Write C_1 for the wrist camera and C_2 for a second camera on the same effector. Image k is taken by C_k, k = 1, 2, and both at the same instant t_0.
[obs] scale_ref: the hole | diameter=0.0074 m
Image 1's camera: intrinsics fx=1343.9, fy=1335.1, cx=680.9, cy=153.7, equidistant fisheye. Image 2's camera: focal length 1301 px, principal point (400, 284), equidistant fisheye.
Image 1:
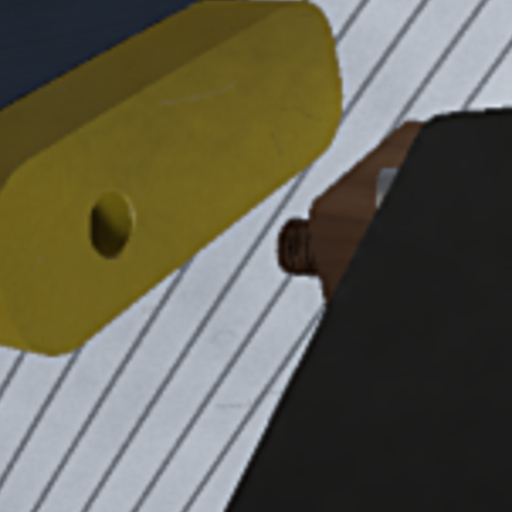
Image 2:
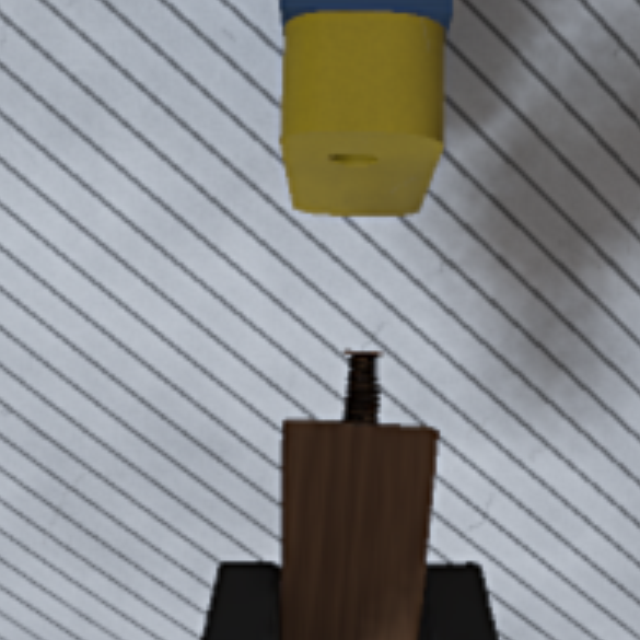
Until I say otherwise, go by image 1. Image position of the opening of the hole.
(112, 224)
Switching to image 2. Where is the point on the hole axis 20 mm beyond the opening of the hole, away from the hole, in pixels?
(349, 295)
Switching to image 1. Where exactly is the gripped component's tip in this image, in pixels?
(290, 245)
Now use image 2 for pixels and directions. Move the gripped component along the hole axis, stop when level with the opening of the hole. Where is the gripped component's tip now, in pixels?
(368, 155)
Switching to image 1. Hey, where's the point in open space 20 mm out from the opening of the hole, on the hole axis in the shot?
(249, 240)
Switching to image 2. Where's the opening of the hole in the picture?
(353, 159)
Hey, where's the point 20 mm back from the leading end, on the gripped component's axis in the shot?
(356, 492)
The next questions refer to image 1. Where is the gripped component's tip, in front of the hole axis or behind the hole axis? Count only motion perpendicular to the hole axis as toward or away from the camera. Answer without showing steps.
in front
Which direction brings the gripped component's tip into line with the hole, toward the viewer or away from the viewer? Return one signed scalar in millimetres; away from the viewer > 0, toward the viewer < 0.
+4.3
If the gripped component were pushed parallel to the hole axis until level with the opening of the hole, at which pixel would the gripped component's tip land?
(87, 222)
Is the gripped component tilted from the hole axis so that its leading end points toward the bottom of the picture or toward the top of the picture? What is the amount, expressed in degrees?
1° up
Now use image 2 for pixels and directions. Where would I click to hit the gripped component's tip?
(363, 351)
